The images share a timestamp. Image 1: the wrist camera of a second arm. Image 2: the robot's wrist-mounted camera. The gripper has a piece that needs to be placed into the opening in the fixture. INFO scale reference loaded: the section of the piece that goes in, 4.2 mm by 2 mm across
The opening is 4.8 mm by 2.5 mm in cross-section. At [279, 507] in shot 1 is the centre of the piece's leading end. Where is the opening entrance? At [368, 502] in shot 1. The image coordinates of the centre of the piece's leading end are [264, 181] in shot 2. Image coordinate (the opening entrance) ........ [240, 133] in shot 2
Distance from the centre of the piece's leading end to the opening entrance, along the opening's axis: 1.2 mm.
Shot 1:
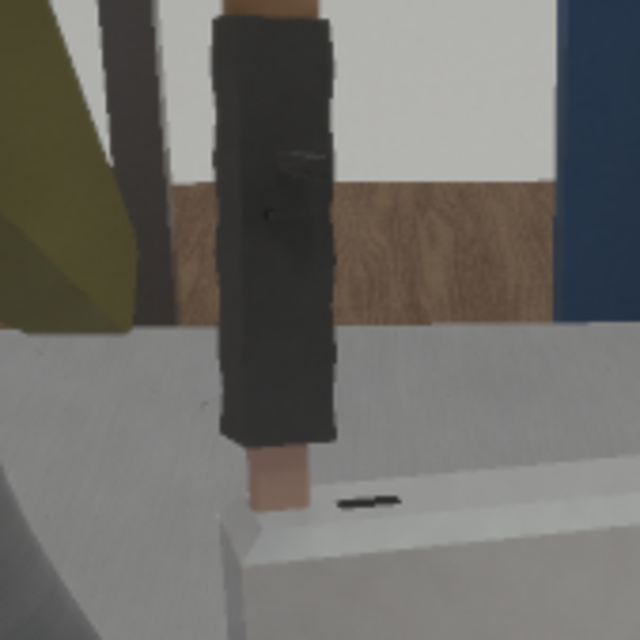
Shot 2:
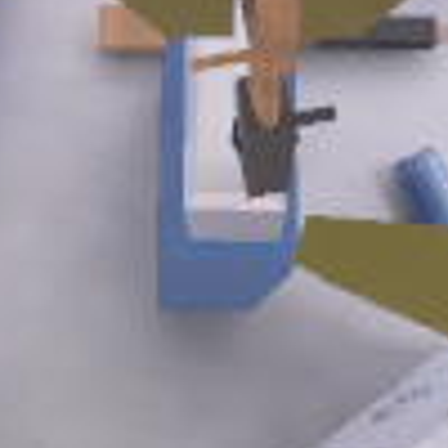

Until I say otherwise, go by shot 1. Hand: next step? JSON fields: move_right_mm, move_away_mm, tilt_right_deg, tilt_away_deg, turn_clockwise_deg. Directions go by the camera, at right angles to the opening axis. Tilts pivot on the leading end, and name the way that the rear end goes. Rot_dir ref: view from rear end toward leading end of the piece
{"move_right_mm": 6.5, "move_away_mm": 4.3, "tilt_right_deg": -3, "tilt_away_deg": -2, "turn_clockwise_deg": 11}
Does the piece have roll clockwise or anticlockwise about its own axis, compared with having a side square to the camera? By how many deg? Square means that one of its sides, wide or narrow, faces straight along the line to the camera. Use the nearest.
Unclear from this view: probably between 11° anticlockwise and 41° anticlockwise. A closer look or another angle would help.
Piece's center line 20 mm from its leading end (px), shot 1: [274, 225]
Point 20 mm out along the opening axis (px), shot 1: [354, 232]
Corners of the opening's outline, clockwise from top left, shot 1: [333, 500], [396, 494], [403, 503], [339, 509]
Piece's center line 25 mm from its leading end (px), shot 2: [264, 124]
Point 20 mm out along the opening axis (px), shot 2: [241, 92]
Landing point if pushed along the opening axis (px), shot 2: [263, 183]
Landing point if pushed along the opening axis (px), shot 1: [280, 523]
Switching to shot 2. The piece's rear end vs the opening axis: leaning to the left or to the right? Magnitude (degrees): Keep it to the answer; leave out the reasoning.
1° left
